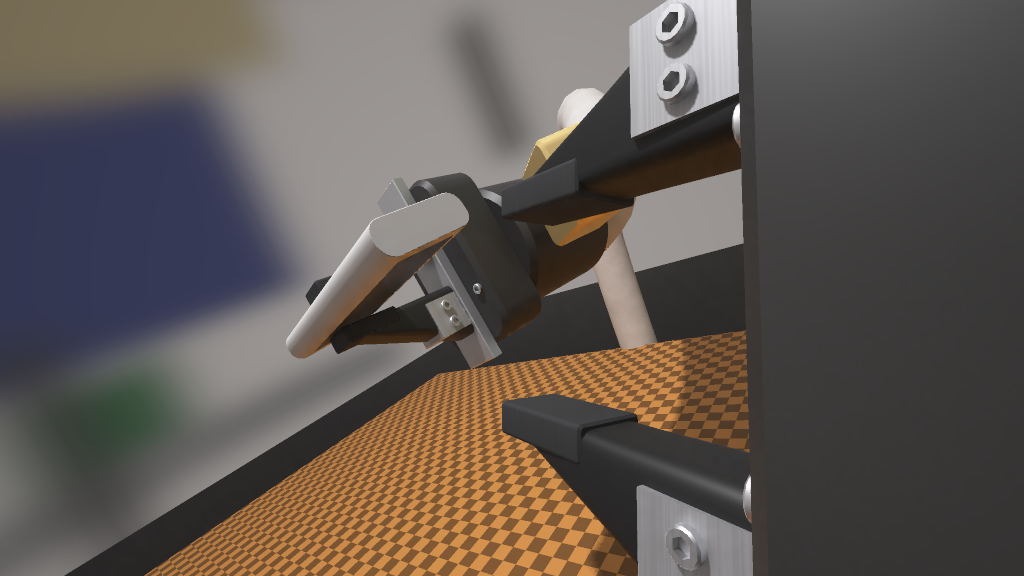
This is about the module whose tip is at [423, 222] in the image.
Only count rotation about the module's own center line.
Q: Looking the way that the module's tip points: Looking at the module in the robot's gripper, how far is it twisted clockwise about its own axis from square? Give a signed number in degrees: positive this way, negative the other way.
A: +6
